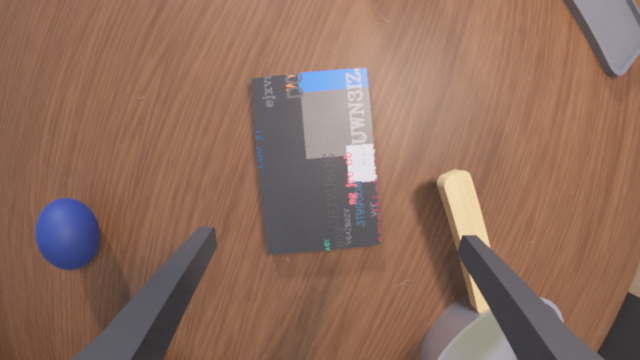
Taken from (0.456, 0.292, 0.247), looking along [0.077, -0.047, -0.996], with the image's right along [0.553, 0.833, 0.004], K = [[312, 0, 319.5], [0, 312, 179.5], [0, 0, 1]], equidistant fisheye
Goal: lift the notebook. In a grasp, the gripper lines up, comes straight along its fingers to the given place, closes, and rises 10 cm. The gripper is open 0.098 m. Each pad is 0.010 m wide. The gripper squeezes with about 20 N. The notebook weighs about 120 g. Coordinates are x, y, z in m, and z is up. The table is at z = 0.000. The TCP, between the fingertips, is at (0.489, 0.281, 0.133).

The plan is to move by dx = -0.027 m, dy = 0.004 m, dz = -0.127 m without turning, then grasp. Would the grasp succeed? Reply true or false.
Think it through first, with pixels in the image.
Open fingertips: (252, 162) and (377, 167)
Their height above the table: 0.005 m
Way in: clear.
The fingers overlap it by 0.008 m from their tips.
Width at the pads: 0.090 m
Once gripped, the pads press on it about 5° from head-on.
Weight: about 120 g
Center of mass: (316, 161)
The pads can hold that.
Answer: true
